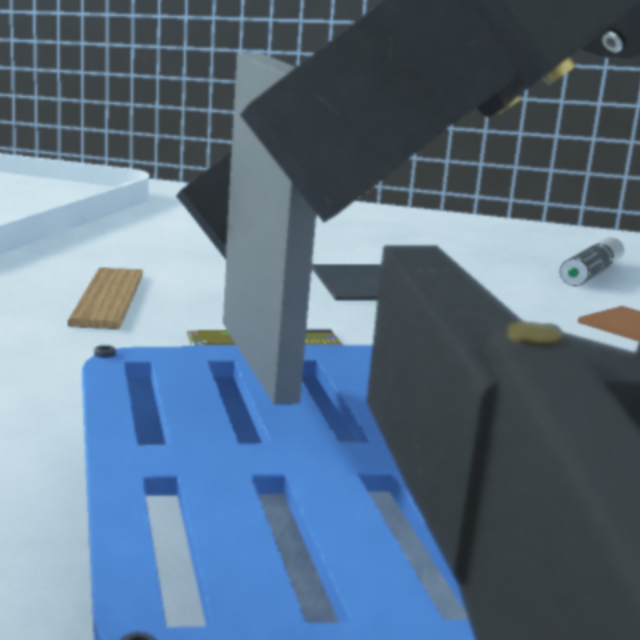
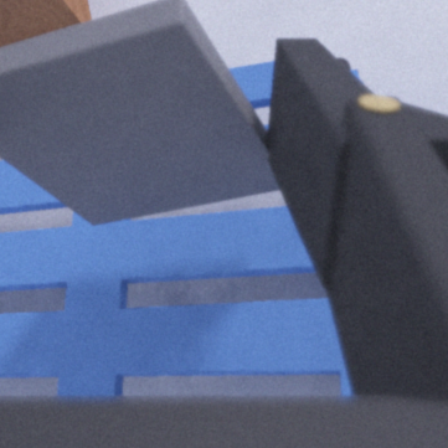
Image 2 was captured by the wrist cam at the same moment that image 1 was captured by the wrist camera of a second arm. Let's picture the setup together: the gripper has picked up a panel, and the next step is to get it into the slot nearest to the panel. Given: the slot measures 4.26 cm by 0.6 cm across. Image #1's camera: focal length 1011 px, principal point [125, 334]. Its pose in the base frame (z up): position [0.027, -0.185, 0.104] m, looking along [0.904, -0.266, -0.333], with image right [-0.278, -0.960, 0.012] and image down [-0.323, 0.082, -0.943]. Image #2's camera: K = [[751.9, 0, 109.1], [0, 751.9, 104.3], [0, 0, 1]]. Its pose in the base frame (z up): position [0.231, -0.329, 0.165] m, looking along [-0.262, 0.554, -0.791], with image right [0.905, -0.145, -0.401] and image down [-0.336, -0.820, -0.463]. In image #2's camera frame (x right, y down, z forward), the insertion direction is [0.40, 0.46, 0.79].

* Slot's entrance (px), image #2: [219, 198]
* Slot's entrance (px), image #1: [236, 398]
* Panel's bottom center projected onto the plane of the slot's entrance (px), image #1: [254, 405]
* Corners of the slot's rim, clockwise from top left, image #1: [208, 361], [234, 361], [271, 442], [239, 443]
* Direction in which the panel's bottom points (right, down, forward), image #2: [0.43, 0.46, 0.78]
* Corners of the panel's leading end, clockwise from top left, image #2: [93, 204], [289, 164], [292, 188], [93, 226]
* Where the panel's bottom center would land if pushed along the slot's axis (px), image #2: [201, 213]
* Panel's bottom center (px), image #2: [187, 196]
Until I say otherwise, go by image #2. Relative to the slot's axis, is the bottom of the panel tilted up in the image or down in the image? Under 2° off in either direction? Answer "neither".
neither
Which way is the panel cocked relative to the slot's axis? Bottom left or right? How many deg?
2.0° right
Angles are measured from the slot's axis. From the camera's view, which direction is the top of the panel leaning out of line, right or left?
Left
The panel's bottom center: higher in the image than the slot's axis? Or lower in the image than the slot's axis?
Lower
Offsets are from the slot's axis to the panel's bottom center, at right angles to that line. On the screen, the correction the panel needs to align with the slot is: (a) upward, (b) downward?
(a) upward
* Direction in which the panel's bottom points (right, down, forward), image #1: [-0.02, 0.93, 0.37]
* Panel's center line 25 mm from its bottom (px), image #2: [135, 144]
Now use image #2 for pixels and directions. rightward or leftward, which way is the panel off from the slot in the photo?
leftward
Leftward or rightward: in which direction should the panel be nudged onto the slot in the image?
Rightward
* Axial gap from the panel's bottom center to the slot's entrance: 10 mm
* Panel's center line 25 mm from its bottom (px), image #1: [266, 239]
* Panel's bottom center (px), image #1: [257, 360]
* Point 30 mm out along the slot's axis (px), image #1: [244, 257]
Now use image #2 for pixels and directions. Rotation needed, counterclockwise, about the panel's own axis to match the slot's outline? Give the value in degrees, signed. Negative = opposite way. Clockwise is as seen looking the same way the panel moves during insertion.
-4.5
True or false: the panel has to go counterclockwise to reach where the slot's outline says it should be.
False.
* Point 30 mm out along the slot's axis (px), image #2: [170, 136]
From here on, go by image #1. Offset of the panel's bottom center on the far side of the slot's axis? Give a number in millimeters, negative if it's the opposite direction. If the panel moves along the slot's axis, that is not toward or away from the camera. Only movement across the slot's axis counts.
-3
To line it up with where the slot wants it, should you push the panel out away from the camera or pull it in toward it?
Push out
